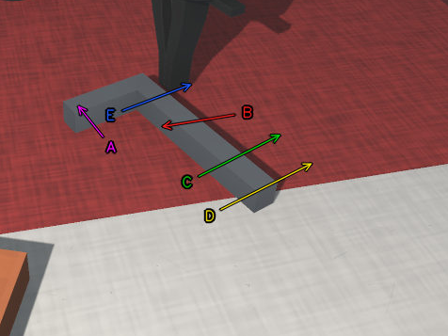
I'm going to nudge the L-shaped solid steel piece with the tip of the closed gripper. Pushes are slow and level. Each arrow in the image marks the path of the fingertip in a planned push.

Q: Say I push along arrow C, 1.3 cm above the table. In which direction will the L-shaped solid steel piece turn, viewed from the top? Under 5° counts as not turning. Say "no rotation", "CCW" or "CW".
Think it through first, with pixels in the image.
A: The push goes from (198, 176) to (279, 135).
In the image, it goes mostly right.
The center of mass is at (167, 128). Projected to the push's height, it's at (168, 123).
The push's line passes below the center of mass.
Pushing right, below the center of mass, turns it counterclockwise.
Answer: CCW
